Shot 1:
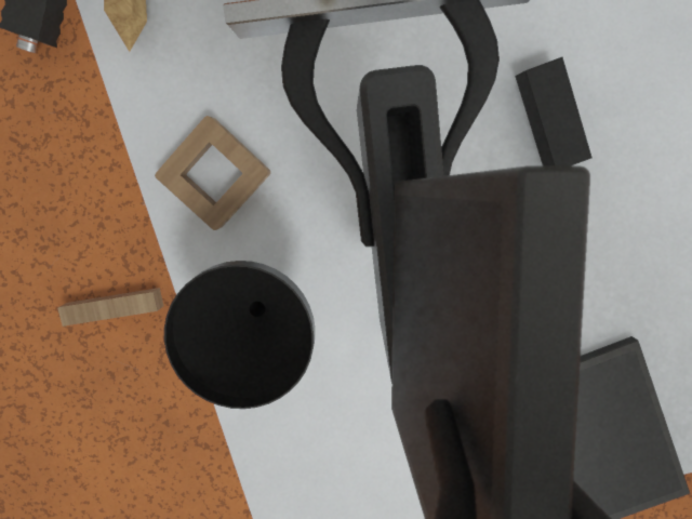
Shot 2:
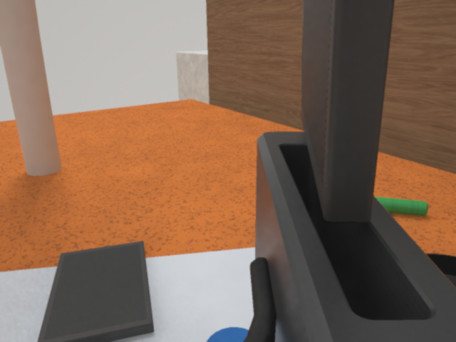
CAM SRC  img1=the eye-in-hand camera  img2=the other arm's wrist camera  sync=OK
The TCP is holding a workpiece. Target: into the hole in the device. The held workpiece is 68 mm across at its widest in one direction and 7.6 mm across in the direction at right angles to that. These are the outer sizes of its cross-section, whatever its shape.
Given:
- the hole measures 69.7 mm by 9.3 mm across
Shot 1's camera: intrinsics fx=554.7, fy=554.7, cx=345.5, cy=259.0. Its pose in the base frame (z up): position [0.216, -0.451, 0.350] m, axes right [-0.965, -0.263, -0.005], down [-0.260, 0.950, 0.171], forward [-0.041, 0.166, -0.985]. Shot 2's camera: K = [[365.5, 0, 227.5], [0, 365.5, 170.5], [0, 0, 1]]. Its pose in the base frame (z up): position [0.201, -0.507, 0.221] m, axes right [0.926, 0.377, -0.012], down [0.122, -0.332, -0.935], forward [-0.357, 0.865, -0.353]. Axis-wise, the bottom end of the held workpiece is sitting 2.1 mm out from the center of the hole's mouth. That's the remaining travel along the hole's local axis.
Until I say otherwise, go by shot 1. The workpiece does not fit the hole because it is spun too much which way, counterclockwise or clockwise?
clockwise
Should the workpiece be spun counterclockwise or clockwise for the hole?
Counterclockwise
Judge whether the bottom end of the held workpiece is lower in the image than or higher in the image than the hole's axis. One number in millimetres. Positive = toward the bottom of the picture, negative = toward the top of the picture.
20.0
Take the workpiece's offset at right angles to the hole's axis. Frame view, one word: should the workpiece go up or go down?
up
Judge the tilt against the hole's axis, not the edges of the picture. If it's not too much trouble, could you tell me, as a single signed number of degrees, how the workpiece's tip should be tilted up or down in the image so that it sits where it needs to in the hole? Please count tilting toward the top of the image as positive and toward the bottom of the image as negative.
+3°
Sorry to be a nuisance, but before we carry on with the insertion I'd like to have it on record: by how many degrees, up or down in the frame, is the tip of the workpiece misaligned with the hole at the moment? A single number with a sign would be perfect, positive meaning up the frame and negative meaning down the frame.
-3°
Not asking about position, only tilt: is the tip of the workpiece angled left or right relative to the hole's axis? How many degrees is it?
2 deg left
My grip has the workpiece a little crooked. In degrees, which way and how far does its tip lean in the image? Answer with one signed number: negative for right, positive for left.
2°
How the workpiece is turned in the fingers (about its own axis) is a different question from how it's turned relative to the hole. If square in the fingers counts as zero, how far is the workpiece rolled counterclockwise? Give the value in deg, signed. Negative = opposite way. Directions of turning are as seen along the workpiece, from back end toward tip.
-1
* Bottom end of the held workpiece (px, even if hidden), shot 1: (405, 299)
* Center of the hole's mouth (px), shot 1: (414, 230)
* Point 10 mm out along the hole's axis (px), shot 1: (418, 234)
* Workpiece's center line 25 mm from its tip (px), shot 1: (420, 318)
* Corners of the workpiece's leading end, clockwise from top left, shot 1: (396, 183), (418, 183), (414, 408), (393, 409)
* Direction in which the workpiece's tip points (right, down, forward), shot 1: [-0.04, -0.12, 0.99]
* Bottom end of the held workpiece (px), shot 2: (323, 152)
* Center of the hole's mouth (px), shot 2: (323, 192)
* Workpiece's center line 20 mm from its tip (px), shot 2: (327, 70)
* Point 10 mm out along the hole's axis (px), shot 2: (327, 144)
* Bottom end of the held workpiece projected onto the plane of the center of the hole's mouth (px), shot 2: (323, 160)
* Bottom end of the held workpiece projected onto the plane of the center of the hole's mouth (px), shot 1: (404, 297)
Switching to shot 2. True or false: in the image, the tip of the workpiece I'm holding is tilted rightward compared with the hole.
True
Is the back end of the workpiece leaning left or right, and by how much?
Left, 2°
